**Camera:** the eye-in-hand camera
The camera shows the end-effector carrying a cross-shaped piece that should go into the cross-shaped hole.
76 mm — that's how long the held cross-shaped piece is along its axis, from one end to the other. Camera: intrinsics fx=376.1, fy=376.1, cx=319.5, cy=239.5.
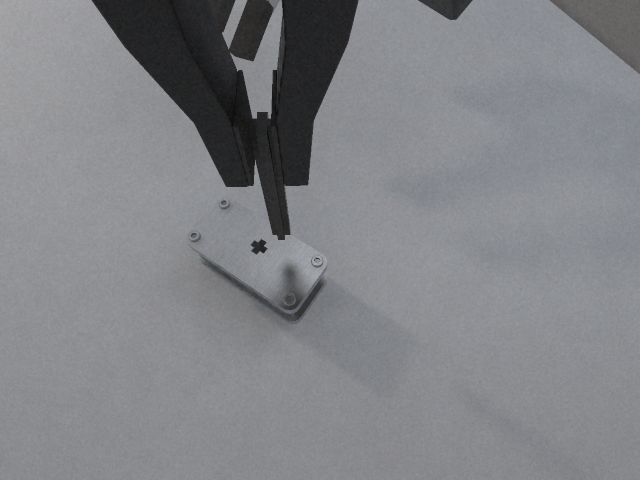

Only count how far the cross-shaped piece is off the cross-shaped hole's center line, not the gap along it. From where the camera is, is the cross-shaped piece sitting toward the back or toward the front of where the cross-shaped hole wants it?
front
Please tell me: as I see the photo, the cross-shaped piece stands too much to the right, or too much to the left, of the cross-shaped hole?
Too much to the right
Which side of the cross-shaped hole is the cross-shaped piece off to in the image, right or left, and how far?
Right, 13.3 mm
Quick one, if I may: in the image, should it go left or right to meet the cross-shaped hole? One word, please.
left
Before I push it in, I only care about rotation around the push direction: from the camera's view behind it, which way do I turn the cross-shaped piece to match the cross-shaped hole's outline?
Clockwise
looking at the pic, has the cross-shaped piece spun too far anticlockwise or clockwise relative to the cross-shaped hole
anticlockwise
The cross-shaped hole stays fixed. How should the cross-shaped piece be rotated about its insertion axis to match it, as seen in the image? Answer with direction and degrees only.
clockwise 36 degrees
